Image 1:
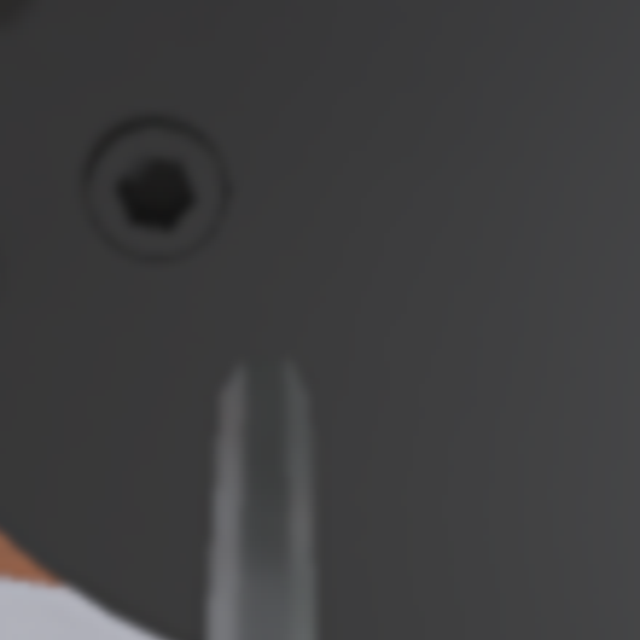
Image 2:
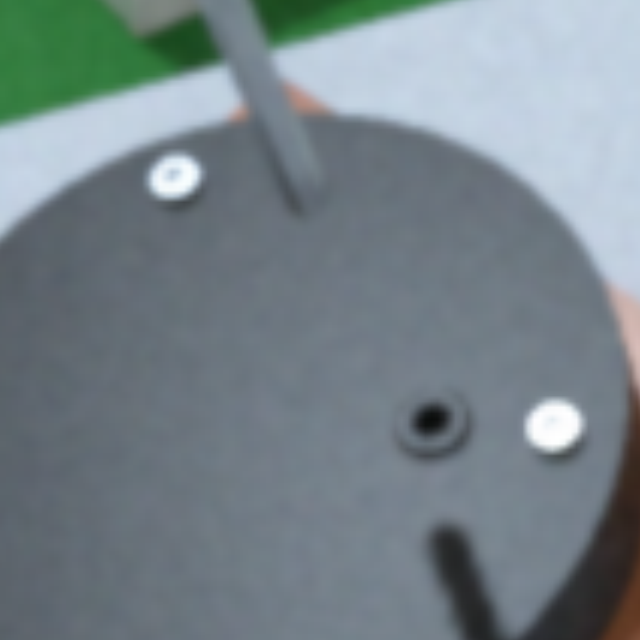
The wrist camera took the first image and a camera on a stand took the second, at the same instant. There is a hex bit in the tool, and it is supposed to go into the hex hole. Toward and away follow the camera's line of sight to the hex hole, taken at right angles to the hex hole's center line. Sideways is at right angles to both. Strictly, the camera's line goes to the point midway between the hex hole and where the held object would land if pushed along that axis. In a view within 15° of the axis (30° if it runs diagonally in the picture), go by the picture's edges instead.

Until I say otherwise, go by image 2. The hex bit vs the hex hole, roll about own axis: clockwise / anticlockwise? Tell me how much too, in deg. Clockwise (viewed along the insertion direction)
7° anticlockwise
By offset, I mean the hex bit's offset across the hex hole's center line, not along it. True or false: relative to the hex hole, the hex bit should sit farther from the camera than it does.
False
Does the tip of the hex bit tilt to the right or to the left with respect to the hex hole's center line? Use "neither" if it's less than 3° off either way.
neither
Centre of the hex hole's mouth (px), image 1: [155, 193]
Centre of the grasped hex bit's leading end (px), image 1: [265, 395]
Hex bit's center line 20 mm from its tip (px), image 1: [263, 526]
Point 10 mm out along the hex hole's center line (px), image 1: [146, 236]
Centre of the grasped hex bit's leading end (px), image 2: [310, 203]
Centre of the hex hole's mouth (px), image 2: [431, 420]
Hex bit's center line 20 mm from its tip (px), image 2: [259, 83]
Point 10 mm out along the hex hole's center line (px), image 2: [412, 372]
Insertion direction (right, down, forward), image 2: [0.15, 0.52, 0.84]
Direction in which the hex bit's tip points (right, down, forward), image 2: [0.17, 0.53, 0.83]
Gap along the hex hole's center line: 34.9 mm
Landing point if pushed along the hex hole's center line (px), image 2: [384, 383]
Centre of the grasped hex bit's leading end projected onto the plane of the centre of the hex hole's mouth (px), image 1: [279, 222]
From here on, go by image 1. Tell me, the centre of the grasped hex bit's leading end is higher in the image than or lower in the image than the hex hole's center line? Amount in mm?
1.8 mm lower
